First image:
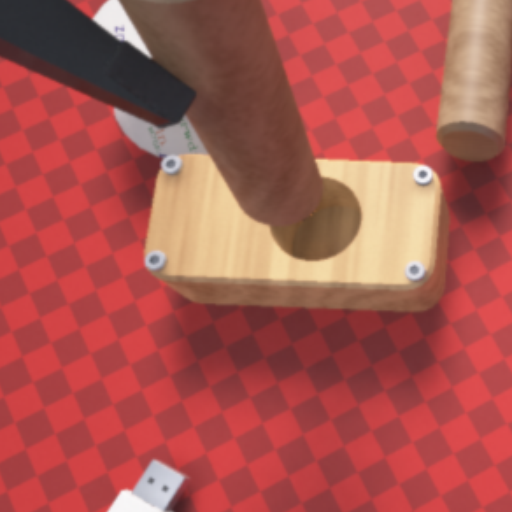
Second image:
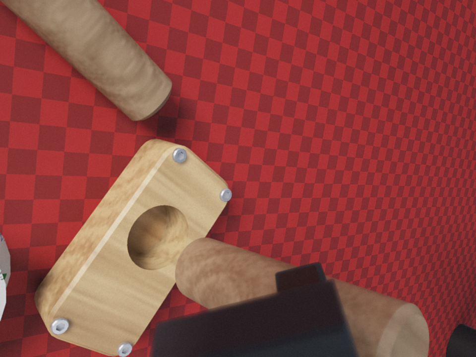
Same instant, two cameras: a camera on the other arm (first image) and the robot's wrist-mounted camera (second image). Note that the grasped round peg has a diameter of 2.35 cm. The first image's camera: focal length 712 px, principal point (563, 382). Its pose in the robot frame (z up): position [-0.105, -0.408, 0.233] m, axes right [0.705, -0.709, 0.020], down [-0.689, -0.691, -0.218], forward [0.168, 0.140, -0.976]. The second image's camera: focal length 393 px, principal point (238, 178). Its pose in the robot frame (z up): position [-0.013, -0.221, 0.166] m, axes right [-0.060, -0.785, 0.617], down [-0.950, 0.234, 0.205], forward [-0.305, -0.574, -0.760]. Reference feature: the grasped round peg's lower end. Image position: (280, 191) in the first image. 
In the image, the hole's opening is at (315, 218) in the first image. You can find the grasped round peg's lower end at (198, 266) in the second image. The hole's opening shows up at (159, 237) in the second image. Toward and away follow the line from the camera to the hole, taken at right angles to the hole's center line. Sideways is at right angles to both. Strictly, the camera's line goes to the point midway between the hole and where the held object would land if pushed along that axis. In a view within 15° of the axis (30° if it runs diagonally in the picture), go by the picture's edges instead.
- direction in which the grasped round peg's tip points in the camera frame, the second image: [-0.65, -0.08, 0.76]
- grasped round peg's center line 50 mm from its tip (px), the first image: (225, 69)
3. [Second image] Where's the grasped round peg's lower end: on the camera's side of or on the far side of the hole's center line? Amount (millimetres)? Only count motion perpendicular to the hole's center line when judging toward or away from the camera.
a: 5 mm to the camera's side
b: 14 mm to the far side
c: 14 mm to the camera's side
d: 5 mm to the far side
d
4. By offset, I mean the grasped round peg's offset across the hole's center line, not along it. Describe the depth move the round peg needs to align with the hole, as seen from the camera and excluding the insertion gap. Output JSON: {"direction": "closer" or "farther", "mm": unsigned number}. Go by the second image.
{"direction": "closer", "mm": 5}
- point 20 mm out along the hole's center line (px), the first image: (293, 187)
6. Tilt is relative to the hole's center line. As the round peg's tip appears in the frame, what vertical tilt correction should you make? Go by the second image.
Tip tilted up
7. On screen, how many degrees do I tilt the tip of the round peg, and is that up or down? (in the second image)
7°, up
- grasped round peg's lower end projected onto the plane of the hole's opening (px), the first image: (311, 231)
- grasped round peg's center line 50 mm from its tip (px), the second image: (297, 309)
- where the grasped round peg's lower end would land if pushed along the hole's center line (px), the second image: (165, 243)
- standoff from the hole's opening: 26 mm
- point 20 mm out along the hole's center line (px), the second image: (183, 254)
